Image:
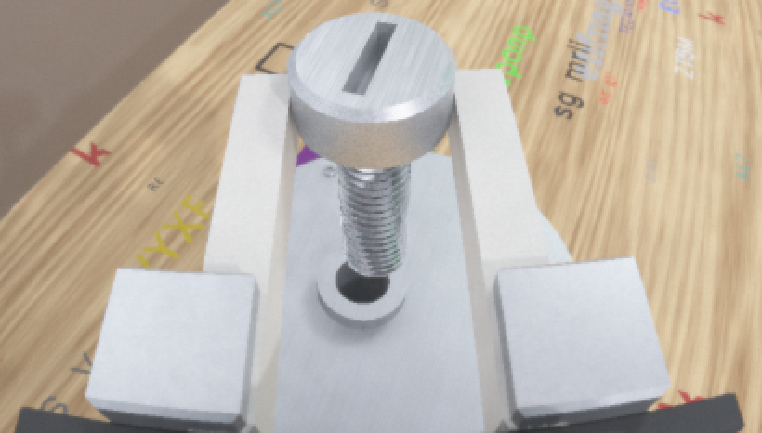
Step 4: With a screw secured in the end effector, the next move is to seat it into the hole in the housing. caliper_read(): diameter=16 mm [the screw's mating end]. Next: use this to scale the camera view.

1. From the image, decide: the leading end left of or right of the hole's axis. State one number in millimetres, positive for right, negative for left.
2.8

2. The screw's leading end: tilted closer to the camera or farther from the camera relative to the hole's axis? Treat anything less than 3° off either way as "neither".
neither

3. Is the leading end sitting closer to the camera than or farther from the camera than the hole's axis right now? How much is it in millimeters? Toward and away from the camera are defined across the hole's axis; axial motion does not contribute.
13.6 mm closer

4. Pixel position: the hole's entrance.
(362, 280)

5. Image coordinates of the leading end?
(375, 252)

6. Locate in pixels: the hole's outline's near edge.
(359, 303)

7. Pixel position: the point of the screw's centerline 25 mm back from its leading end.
(374, 190)

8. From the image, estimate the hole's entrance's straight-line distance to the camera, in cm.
19.8 cm

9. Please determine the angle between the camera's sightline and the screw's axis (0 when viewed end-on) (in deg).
33

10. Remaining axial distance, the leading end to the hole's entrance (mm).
40.0 mm

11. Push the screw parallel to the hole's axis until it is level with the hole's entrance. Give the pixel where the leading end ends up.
(367, 319)
